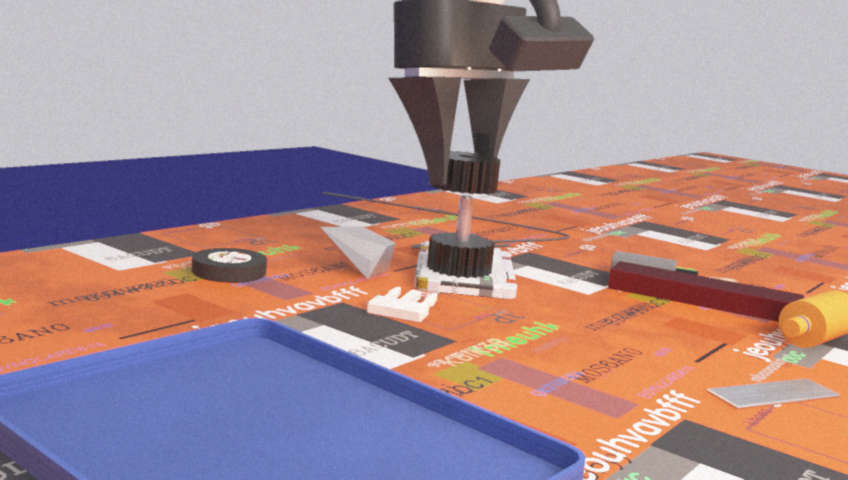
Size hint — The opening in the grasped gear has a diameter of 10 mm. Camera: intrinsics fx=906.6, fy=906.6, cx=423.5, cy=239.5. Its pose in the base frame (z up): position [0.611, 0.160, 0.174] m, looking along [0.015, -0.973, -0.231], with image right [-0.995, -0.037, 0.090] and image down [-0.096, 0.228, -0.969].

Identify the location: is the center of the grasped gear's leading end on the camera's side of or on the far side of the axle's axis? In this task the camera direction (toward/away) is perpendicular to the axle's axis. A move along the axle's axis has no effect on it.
Camera's side
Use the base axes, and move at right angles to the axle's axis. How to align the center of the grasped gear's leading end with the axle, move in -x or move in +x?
-x
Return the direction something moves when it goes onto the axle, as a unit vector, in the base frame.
[0.00, 0.00, -1.00]
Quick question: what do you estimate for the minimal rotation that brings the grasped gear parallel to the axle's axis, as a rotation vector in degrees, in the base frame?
[0, 0, 0]
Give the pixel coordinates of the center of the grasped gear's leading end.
[463, 187]
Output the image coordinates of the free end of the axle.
[466, 195]
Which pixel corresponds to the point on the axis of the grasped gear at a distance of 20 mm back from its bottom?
[466, 158]
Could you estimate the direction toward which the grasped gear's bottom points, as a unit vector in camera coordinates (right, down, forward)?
[-0.09, 0.97, 0.23]
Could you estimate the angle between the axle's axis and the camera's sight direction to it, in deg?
80 degrees
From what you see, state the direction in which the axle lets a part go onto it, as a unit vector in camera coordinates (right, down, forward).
[-0.09, 0.97, 0.23]
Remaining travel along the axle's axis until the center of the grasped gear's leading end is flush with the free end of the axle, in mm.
8 mm
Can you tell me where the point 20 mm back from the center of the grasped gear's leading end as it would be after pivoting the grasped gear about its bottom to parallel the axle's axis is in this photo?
[466, 158]
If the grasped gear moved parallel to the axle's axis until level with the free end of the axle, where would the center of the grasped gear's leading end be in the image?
[461, 198]
